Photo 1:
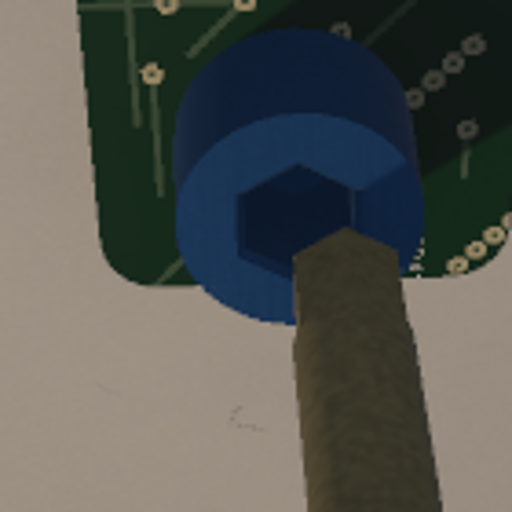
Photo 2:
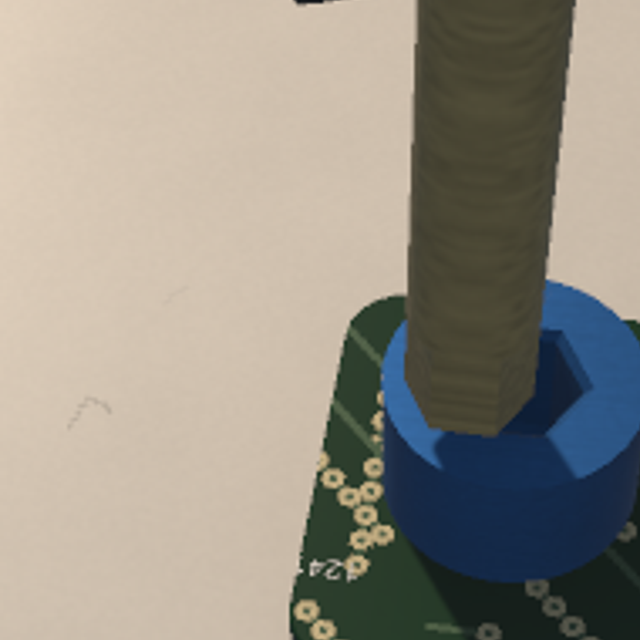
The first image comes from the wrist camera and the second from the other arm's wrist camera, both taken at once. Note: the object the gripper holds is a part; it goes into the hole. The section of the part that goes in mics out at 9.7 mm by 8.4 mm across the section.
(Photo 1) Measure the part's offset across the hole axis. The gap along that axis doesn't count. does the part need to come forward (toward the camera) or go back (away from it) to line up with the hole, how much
forward, 3.5 mm

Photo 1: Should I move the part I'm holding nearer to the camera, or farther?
I should move it nearer.

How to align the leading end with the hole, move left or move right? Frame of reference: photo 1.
left

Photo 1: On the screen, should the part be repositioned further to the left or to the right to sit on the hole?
It should be repositioned further to the left.

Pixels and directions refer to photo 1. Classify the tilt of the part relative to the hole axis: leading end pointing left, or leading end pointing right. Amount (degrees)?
left, 1°

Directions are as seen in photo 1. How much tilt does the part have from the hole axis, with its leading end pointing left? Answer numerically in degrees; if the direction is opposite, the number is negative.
1

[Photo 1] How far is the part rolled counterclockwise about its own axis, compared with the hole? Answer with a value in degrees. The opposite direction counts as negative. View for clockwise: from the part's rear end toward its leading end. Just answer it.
0

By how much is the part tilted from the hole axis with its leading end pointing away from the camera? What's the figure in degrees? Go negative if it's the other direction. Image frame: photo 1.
1
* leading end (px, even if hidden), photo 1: (344, 273)
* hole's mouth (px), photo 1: (300, 224)
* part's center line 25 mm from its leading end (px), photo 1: (370, 473)
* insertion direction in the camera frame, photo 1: [-0.03, -0.76, 0.65]
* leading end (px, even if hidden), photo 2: (468, 391)
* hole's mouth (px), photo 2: (516, 379)
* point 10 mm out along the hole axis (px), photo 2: (521, 295)
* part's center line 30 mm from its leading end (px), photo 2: (487, 118)
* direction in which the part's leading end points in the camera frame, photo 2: [-0.03, 0.57, 0.82]
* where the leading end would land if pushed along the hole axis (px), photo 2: (467, 411)
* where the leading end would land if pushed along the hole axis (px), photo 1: (342, 255)

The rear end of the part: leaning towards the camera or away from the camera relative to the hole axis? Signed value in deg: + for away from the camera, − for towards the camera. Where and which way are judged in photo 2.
-1

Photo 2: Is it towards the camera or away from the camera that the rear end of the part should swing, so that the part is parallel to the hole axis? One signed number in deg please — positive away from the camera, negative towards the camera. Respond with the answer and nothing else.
1
